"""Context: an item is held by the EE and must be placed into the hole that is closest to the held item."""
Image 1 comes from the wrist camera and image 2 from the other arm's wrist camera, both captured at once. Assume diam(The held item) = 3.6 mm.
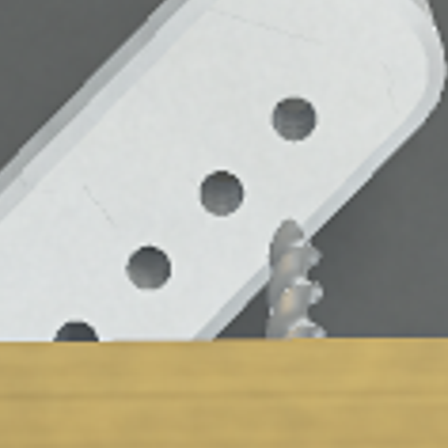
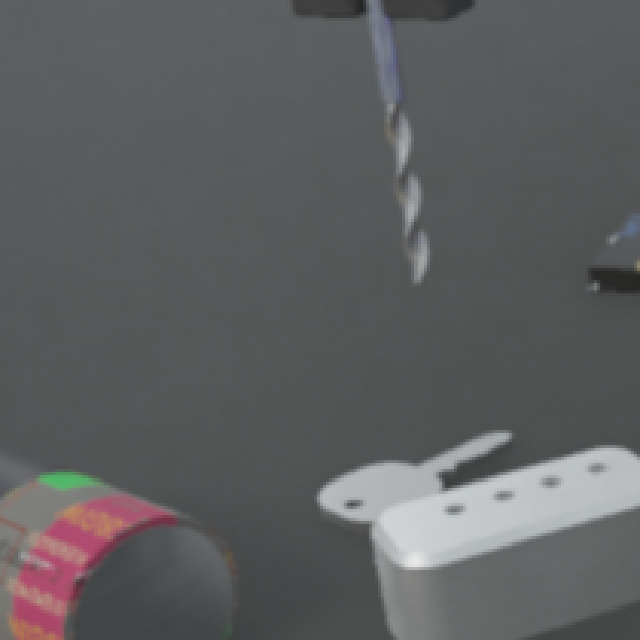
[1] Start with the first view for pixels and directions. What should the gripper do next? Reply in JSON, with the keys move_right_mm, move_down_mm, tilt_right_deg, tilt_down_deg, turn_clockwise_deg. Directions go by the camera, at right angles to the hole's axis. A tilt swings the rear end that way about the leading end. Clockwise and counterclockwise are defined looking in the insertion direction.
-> {"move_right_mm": 0.0, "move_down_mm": 0.0, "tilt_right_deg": 0, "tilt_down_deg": 0, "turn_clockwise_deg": 0}
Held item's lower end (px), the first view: (294,242)
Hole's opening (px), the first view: (294,118)
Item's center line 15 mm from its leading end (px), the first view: (295,303)
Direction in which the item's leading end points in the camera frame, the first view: [-0.02, -0.02, 1.00]
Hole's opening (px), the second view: (455,509)
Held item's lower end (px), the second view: (420,278)
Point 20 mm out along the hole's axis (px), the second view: (439,404)
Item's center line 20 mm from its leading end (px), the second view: (401,154)
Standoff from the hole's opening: 42 mm
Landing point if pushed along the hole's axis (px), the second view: (455,509)
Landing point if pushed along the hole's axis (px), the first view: (294,118)
